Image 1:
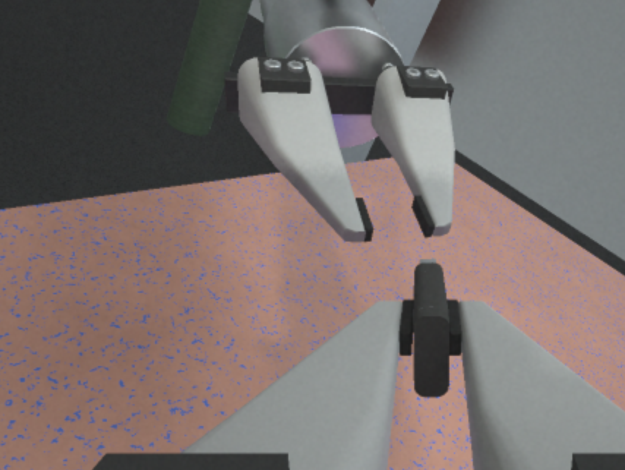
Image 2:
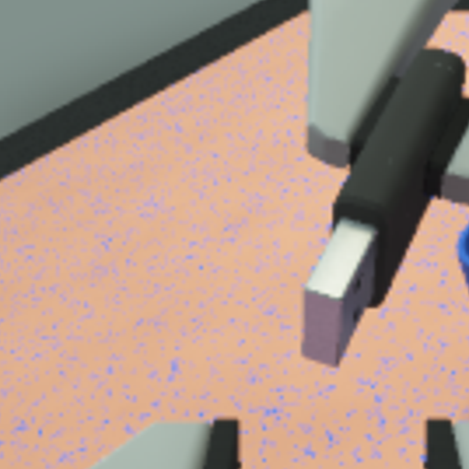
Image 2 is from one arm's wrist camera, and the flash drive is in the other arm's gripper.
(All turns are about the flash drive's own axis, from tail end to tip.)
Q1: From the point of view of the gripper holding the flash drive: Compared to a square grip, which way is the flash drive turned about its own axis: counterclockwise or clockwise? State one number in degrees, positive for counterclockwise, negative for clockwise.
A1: 0
